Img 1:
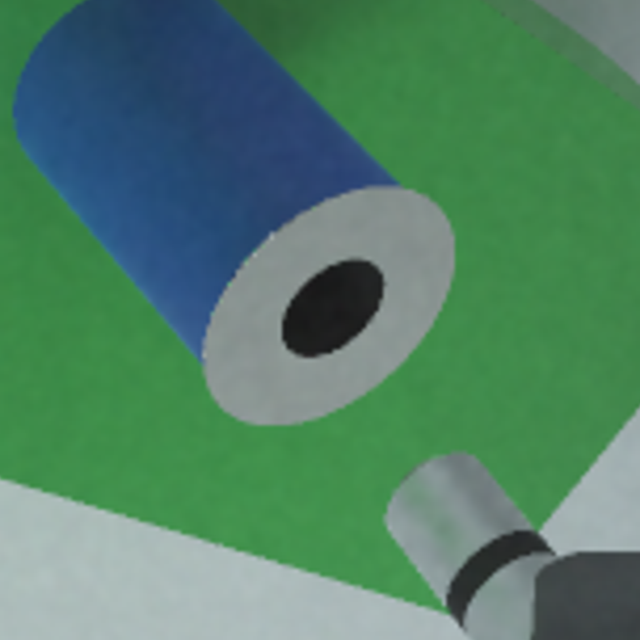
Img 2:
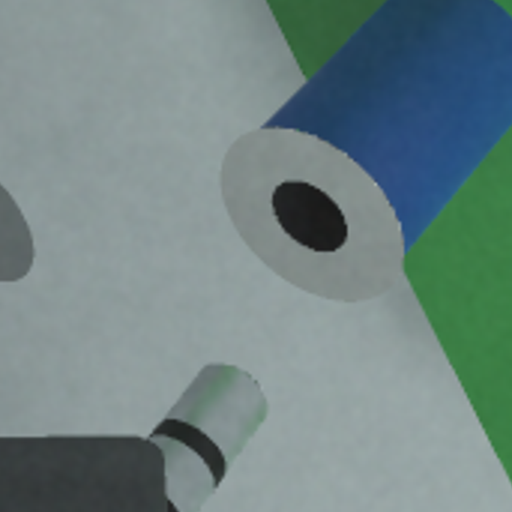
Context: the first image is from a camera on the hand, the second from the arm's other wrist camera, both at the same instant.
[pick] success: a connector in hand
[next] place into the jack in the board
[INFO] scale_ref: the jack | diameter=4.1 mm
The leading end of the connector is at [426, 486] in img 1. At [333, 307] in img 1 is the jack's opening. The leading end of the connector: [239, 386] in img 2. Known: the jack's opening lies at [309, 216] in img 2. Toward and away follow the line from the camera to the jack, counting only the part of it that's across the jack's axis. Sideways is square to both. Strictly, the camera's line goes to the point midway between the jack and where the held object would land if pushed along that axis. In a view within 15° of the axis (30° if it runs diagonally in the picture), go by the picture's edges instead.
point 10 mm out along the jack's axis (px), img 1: [497, 488]
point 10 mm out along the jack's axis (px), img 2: [193, 345]
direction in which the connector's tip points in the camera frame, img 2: [0.56, -0.55, 0.62]
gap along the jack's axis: 10 mm
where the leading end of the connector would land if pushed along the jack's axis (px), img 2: [347, 259]
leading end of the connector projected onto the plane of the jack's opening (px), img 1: [269, 308]
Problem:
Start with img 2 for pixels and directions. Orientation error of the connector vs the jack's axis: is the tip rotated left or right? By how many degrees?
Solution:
left, 2.9°
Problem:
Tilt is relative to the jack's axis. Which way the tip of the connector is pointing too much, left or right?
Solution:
It points too much to the left.
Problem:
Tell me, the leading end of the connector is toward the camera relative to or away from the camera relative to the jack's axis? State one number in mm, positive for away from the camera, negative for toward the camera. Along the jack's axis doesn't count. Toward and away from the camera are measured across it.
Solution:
1
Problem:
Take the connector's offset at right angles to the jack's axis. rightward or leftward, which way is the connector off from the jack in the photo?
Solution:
rightward
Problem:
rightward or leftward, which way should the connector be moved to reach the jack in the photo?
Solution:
leftward
